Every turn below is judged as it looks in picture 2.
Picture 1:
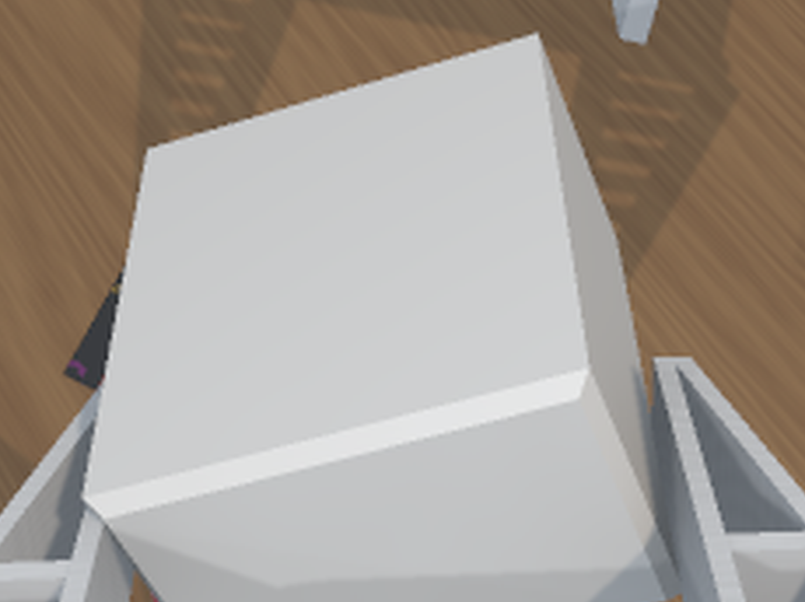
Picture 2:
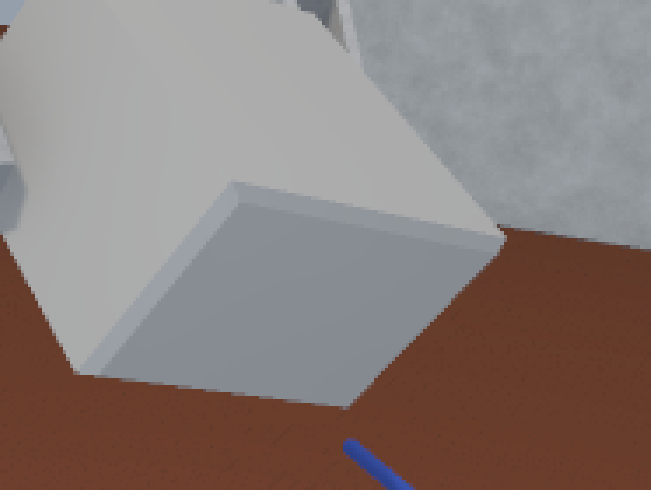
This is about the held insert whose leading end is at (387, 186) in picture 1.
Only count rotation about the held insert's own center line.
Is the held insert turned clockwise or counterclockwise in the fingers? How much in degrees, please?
clockwise, 18°

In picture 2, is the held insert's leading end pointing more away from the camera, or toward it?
toward
